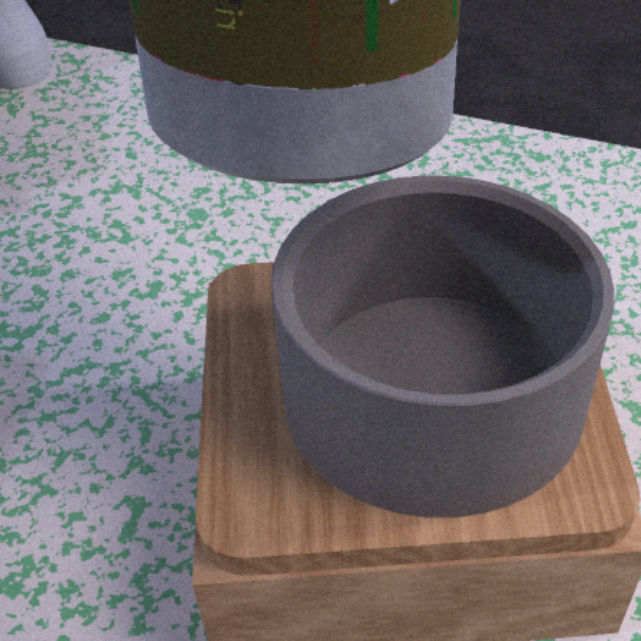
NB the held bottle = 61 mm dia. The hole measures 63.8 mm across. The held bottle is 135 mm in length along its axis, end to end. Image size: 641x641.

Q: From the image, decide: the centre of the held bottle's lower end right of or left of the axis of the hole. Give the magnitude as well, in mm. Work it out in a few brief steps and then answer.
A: Bottom at (303, 117), hole at (444, 276)
Gap along the axis ≈ 23.7 mm
Pushed straight in, it lands at (309, 211)
Its miss has a component of 134.0 px left
Scale that way ≈ 4.6 px/mm
Offset = 134.0 / 4.6 = 29.1 mm
=> Left, 29.1 mm
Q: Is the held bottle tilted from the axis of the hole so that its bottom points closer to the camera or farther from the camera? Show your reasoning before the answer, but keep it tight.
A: Bottom at (303, 117)
20 mm back along its center line: (298, 16)
If it were straight, that would be at (296, 22)
The difference has a component of 7.2 px farther from the camera
At about 2.6 px/mm, that's 7.2 / 2.6 = 2.8 mm
Its top leans asin(2.8 / 20) = 8° that way, so its bottom points closer to the camera
=> Closer
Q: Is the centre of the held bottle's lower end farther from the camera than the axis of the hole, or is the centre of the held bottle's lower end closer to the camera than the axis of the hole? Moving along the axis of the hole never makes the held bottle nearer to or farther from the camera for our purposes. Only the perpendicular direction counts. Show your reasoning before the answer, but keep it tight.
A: Bottom at (303, 117), hole at (444, 276)
Gap along the axis ≈ 23.7 mm
Pushed straight in, it lands at (309, 211)
Its miss has a component of 63.1 px farther from the camera
Scale that way ≈ 2.94 px/mm
Offset = 63.1 / 2.94 = 21.5 mm
=> Farther
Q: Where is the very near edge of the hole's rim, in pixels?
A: (452, 387)
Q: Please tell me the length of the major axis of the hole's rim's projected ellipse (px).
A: 301 px
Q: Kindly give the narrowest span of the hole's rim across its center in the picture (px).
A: 200 px
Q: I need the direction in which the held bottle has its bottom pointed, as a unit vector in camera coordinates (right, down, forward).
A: [-0.06, 0.74, 0.67]
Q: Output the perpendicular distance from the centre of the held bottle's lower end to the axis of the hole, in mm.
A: 36.2 mm
